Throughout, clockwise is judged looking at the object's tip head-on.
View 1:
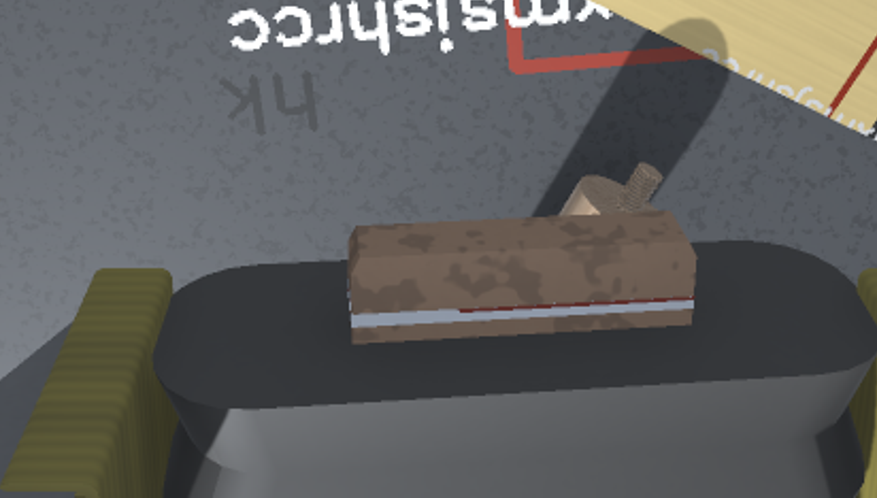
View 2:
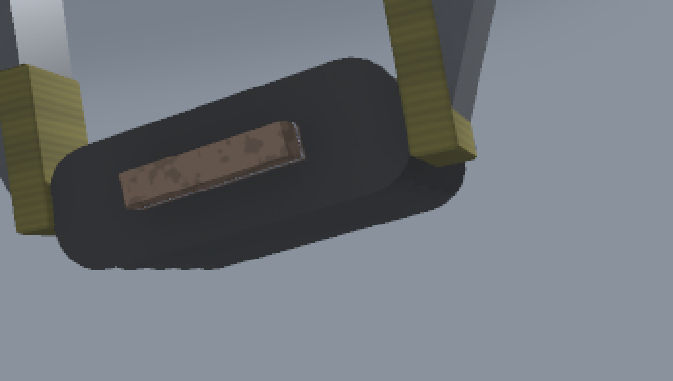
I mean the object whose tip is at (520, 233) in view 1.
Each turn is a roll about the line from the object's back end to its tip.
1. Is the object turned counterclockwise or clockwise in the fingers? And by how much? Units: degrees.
6° counterclockwise
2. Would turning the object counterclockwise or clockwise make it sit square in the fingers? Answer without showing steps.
Clockwise
